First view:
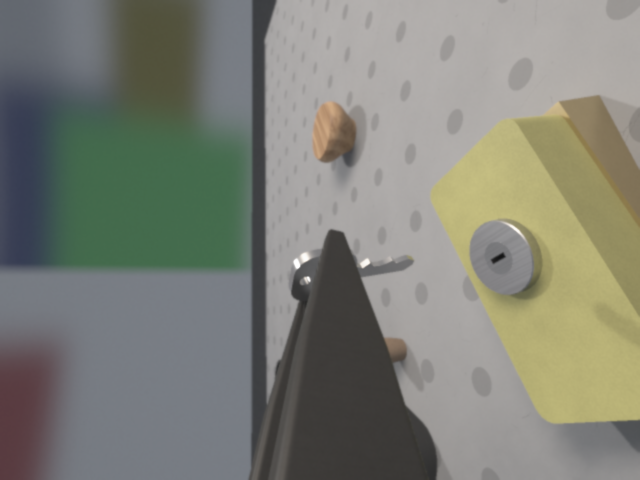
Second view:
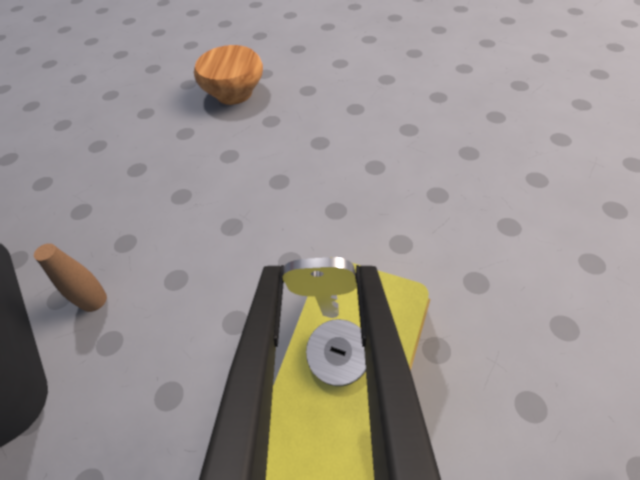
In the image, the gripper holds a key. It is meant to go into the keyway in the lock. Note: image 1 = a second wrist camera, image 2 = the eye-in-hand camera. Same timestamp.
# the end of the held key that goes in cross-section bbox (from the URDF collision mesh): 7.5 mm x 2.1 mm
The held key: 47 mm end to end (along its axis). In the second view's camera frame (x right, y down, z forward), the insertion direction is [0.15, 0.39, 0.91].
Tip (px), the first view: [412, 260]
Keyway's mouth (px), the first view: [498, 258]
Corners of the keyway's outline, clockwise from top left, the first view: [490, 259], [503, 251], [506, 257], [493, 264]
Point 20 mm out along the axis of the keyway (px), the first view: [461, 269]
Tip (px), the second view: [333, 315]
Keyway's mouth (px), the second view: [337, 351]
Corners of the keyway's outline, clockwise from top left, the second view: [331, 346], [346, 351], [344, 356], [329, 350]
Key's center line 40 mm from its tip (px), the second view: [318, 273]
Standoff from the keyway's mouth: 39.6 mm
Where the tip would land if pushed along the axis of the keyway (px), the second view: [342, 334]
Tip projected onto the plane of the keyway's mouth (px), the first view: [487, 240]

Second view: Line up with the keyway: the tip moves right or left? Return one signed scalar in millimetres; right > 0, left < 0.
-2.5

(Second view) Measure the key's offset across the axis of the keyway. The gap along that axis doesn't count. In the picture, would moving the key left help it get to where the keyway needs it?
Yes

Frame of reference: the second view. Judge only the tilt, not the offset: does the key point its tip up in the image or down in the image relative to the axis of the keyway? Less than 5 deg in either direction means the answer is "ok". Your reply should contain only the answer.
Down

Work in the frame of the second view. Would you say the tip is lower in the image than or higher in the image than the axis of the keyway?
Higher

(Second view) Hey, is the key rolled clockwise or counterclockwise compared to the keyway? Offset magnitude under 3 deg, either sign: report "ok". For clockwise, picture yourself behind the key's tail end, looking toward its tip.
Counterclockwise

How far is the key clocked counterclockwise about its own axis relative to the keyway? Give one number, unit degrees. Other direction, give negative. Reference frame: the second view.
21
